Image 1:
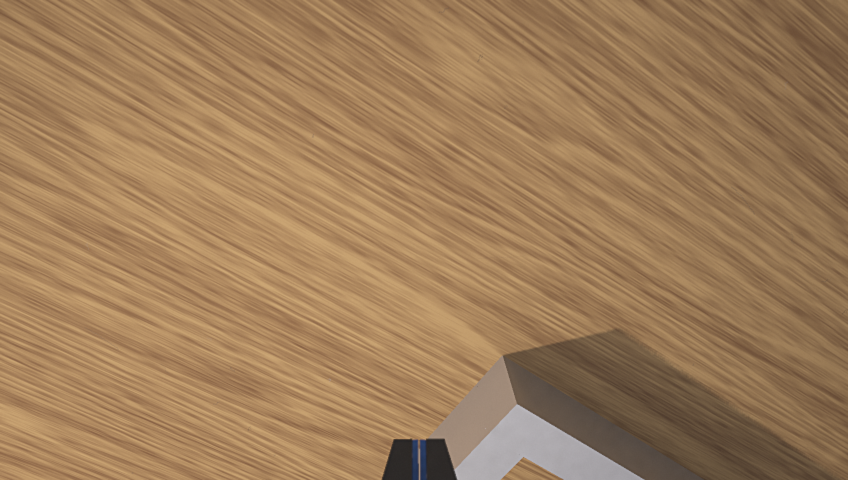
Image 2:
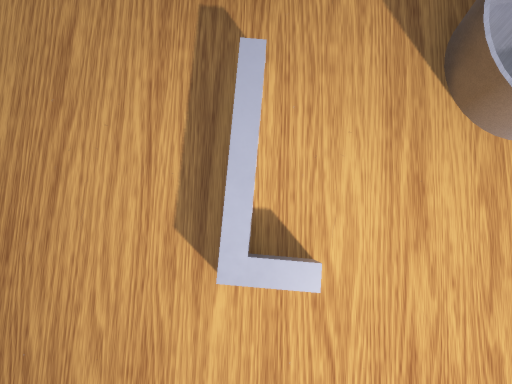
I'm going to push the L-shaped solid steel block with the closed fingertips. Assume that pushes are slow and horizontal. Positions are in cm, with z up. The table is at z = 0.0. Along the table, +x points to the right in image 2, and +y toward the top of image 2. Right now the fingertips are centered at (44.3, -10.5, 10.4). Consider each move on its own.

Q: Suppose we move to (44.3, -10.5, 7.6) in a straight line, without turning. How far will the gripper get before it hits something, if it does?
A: All the way

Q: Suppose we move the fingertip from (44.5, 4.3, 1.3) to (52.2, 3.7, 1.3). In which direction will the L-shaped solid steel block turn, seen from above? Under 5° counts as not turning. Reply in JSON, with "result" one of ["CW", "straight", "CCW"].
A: {"result": "CW"}

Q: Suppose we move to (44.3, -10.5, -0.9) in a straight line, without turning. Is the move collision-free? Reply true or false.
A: false

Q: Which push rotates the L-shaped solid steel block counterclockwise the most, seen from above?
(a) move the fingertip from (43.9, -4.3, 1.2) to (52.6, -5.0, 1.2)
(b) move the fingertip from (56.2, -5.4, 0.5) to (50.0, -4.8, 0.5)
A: (a)

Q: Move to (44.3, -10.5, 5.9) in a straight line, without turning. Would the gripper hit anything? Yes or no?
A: No
